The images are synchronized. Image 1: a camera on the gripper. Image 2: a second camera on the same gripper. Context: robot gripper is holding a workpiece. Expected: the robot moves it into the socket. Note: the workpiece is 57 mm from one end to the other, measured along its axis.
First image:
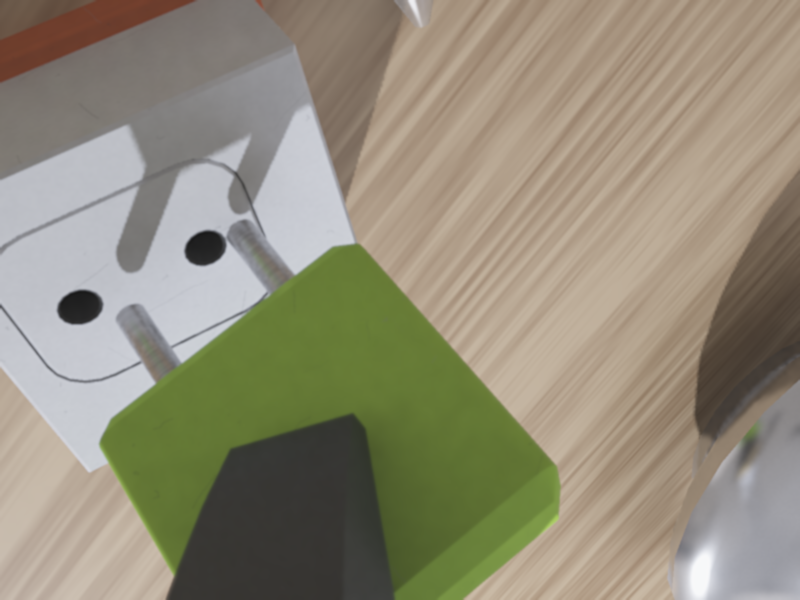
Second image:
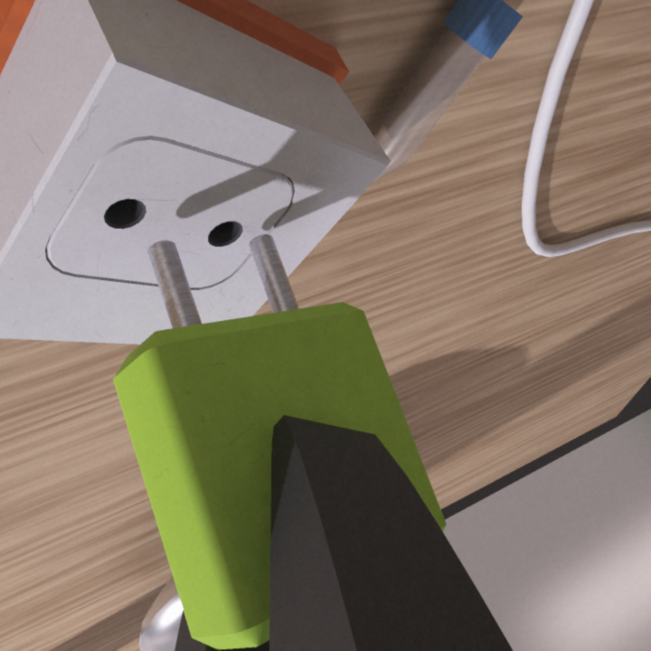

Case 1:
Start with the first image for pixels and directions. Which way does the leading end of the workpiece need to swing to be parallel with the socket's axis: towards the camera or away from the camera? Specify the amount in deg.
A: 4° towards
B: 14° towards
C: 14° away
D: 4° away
C
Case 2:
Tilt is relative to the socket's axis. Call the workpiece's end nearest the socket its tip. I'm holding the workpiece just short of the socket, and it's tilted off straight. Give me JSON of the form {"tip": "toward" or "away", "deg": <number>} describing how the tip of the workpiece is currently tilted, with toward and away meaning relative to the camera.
{"tip": "toward", "deg": 14}
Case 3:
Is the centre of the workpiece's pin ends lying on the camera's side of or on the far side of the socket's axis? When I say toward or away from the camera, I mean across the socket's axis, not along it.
Camera's side
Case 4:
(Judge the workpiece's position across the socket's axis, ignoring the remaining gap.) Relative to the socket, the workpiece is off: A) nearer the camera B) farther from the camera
A
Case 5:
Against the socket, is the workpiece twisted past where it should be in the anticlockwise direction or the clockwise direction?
anticlockwise
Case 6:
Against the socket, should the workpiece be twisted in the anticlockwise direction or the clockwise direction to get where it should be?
clockwise
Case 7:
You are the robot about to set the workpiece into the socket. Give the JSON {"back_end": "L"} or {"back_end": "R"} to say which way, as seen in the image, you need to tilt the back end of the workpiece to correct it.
{"back_end": "L"}
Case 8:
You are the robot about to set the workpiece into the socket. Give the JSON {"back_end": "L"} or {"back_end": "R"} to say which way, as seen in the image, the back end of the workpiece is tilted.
{"back_end": "R"}
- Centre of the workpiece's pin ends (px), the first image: x=183, y=270
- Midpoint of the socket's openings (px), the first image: x=143, y=277
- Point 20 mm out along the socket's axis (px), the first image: x=181, y=368
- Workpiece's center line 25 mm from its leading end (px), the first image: x=278, y=400
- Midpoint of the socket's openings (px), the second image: x=178, y=224
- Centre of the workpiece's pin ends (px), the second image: x=212, y=241
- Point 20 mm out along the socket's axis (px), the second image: x=224, y=324
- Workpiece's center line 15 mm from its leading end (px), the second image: x=242, y=327
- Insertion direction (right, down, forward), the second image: [-0.42, -0.79, 0.45]
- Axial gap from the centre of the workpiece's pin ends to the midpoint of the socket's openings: 2.8 mm
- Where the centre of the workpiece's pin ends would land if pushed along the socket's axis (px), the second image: x=206, y=229
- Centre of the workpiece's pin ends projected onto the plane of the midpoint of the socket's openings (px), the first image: x=178, y=259
